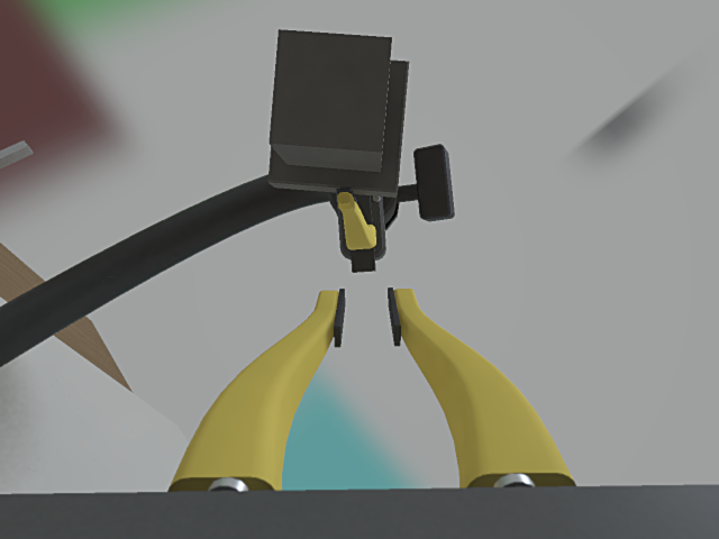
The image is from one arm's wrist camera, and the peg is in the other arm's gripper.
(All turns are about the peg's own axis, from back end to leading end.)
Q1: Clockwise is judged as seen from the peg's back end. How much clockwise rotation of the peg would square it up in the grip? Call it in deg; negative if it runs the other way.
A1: 9

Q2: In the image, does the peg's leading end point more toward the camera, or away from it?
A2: toward

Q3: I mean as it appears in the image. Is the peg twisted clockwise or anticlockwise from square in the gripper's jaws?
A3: clockwise

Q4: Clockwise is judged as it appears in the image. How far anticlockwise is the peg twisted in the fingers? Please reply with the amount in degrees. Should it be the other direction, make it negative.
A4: -9

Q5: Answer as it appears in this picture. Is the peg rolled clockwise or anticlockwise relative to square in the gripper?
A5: clockwise
